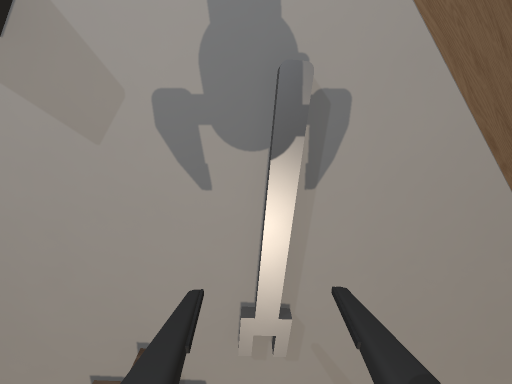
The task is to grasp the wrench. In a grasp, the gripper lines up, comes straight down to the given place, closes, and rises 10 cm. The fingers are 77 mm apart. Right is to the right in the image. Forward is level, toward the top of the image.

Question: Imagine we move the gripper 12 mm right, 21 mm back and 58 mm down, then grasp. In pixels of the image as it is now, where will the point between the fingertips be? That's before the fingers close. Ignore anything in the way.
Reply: [276, 260]

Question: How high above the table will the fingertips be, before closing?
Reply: 19 mm

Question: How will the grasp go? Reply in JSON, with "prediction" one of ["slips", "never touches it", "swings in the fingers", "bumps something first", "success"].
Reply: {"prediction": "never touches it"}
